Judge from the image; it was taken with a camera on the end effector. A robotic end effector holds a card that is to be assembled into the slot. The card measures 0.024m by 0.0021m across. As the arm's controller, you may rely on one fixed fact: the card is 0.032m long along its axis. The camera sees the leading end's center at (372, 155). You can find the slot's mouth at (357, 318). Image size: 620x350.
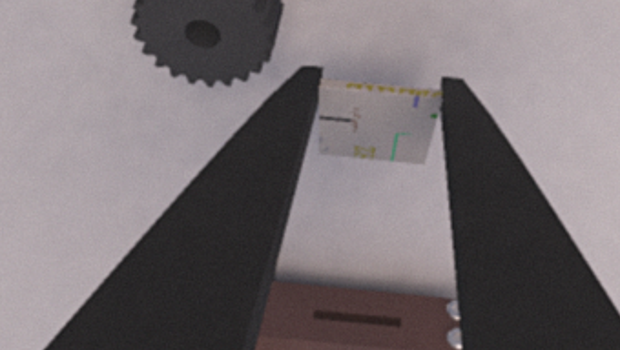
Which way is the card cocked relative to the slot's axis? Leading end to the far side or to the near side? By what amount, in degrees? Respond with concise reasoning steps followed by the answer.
Leading end at (372, 155)
30 mm back along its center line: (380, 93)
If it were straight, that would be at (380, 56)
The difference has a component of 31.0 px to the near side
At about 3.34 px/mm, that's 31.0 / 3.34 = 9.3 mm
Its rear end leans asin(9.3 / 30) = 18° that way, so its leading end points to the far side
Answer: Far side, 18 degrees
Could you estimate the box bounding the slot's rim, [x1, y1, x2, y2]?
[313, 309, 401, 327]
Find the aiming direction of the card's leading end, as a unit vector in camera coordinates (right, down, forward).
[-0.02, 0.50, 0.86]
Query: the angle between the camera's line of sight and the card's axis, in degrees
24 degrees
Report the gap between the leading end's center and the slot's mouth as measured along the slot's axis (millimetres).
67.3 mm
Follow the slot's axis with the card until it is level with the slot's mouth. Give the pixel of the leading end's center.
(359, 316)
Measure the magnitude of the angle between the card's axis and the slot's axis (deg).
18 degrees
